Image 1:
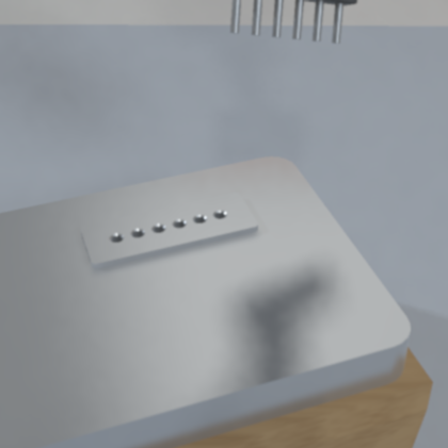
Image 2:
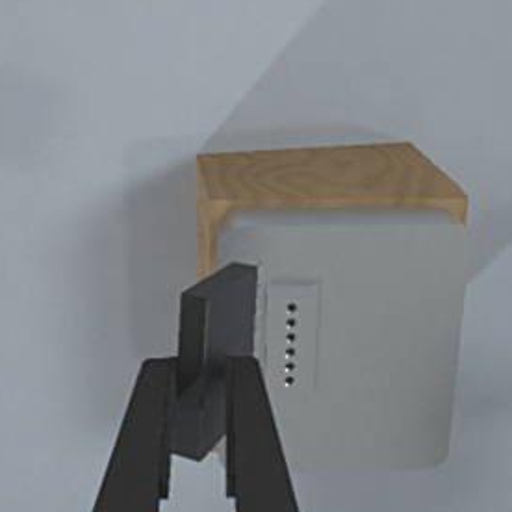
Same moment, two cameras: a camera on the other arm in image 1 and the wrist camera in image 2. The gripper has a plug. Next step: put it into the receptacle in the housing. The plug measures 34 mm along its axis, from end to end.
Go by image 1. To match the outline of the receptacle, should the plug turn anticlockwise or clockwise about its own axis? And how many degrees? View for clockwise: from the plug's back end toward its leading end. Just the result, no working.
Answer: 0 degrees
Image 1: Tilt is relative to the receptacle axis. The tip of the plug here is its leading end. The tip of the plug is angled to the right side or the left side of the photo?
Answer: It is angled to the left side.
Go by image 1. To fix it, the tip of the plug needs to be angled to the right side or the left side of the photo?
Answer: It needs to be angled to the right side.
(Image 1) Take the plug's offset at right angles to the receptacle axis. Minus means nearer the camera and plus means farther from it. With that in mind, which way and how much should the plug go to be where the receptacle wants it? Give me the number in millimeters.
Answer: -22.5 mm
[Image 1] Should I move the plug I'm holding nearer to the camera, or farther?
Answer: I should move it nearer.
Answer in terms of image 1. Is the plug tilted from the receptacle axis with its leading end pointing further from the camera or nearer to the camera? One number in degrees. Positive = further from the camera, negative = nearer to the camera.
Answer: -29
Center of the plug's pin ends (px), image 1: x=286, y=38
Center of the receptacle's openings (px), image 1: x=169, y=226
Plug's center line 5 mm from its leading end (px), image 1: x=288, y=15
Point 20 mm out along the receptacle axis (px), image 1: x=162, y=155
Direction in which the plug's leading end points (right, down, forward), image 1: [-0.07, 0.98, 0.19]
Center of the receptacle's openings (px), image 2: x=290, y=345
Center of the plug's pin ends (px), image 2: x=257, y=320
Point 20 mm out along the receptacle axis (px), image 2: x=298, y=392
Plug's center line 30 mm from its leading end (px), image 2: x=199, y=369
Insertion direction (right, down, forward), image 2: [-0.03, -0.27, 0.96]
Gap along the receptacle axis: 36.3 mm
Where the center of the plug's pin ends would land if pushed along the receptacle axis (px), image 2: x=250, y=243
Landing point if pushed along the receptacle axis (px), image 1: x=282, y=169
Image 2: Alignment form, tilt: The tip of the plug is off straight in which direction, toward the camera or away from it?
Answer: The tip is off straight by 19° away from the camera.
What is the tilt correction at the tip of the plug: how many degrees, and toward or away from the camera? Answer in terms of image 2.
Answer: 19° toward the camera
